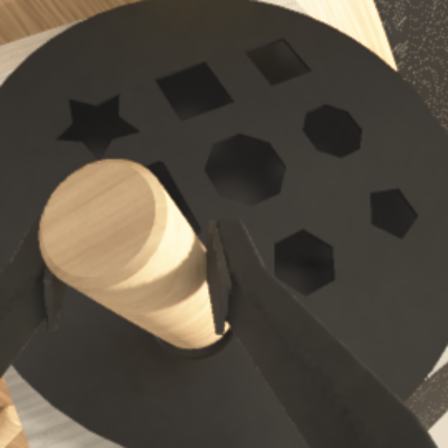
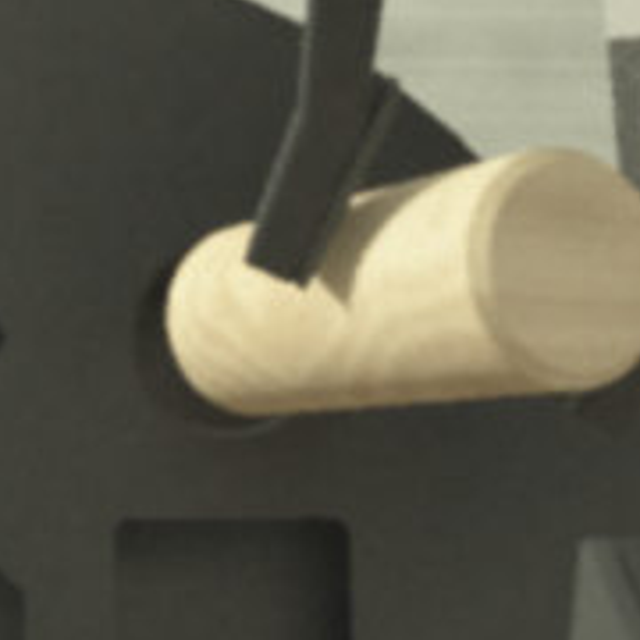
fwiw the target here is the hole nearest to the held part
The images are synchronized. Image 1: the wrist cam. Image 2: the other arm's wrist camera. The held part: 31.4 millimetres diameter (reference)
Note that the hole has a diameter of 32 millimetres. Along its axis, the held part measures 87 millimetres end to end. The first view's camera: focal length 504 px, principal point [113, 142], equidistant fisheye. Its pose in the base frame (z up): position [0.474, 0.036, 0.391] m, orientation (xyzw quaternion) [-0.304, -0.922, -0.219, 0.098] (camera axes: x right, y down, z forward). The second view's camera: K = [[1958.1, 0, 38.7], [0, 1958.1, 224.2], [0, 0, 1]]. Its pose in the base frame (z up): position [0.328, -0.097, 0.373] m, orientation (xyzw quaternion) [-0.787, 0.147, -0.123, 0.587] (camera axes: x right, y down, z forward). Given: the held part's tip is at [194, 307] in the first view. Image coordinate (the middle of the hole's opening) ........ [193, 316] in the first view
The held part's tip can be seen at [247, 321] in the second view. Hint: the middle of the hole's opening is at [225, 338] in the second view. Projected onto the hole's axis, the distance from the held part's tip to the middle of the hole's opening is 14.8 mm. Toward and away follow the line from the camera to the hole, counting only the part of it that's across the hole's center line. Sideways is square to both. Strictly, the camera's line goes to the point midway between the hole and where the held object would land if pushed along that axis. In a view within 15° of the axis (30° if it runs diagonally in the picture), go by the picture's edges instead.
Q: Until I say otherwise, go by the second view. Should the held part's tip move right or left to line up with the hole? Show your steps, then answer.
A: Tip at [247, 321], hole at [225, 338]
Gap along the axis ≈ 14.8 mm
Pushed straight in, it lands at [233, 338]
Its miss has a component of 8.3 px right
Scale that way ≈ 5.67 px/mm
Offset = 8.3 / 5.67 = 1.5 mm
Answer: left
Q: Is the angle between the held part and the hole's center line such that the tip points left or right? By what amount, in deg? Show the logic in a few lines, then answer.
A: Tip at [247, 321]
50 mm back along its center line: [414, 293]
If it were straight, that would be at [301, 249]
The difference has a component of 115.7 px right
At about 6.88 px/mm, that's 115.7 / 6.88 = 16.8 mm
Its rear end leans asin(16.8 / 50) = 20° that way, so its tip points left
Answer: 20° left
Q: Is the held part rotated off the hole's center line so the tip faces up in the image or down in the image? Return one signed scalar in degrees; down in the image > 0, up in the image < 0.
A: -6
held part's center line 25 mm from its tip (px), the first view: [175, 290]
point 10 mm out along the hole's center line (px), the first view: [196, 310]
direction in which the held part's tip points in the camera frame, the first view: [0.38, 0.51, 0.77]
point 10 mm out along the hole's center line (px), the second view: [234, 326]
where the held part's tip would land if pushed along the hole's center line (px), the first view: [190, 318]
